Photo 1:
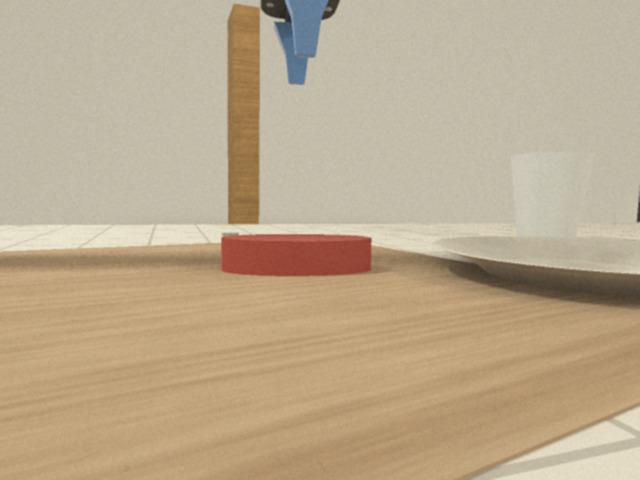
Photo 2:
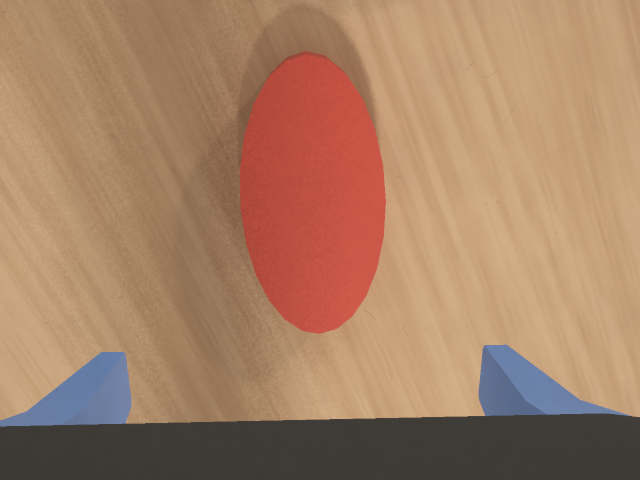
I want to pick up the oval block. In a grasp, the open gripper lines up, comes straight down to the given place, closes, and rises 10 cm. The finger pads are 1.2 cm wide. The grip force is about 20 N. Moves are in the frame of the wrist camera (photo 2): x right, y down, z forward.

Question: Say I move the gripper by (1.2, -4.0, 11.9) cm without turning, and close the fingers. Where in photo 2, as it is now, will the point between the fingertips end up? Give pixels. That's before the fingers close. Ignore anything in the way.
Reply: (345, 201)

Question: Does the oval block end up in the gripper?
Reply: No.

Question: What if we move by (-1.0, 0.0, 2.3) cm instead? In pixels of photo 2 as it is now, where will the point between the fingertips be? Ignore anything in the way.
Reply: (264, 351)

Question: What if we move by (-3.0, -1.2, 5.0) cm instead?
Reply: (199, 289)
